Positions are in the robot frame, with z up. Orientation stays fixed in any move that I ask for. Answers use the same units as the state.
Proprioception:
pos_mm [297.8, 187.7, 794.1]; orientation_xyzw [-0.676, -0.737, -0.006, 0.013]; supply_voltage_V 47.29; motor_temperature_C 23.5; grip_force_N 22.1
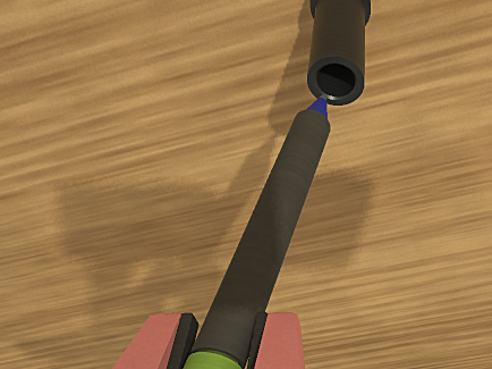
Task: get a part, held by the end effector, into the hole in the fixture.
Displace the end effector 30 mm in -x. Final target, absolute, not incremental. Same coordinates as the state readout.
[267.8, 187.7, 794.1]
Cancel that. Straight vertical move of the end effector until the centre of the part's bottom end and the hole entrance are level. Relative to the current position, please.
[0.0, 0.0, -6.2]
